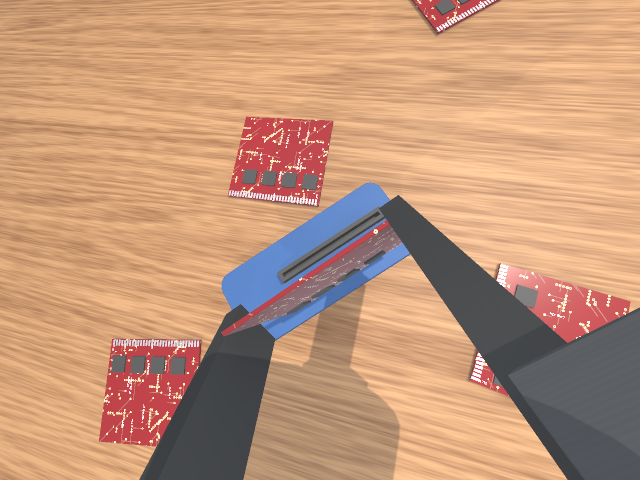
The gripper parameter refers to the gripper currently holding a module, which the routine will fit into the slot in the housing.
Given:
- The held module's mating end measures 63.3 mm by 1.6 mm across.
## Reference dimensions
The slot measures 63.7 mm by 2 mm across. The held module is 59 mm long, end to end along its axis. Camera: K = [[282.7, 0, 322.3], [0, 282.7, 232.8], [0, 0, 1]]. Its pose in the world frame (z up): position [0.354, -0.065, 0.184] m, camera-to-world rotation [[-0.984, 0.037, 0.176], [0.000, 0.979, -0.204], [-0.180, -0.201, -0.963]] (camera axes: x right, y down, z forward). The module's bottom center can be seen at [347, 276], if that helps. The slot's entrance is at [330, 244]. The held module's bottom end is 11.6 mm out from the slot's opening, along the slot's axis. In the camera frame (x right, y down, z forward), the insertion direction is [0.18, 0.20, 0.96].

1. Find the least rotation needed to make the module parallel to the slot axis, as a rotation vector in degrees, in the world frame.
[5, -9, 0]
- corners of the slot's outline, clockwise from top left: [283, 273], [376, 212], [378, 214], [284, 276]
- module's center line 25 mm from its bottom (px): [332, 278]
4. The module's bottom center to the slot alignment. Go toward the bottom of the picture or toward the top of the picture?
up
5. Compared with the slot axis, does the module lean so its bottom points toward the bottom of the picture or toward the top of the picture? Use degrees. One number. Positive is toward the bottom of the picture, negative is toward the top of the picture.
-5
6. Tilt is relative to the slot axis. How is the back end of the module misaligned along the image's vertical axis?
Tilted down
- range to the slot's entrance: 15.7 cm
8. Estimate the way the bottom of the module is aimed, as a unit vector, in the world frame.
[-0.15, -0.08, -0.99]
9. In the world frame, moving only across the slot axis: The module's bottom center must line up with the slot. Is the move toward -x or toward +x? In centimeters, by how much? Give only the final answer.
1.01 cm +x
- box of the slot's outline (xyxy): [283, 212, 378, 276]
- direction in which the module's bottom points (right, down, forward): [0.33, 0.11, 0.94]
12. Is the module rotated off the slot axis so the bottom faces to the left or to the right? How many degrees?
9 degrees right
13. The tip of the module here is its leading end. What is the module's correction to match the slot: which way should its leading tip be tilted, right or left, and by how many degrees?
Left, 9 degrees
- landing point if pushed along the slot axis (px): [349, 277]
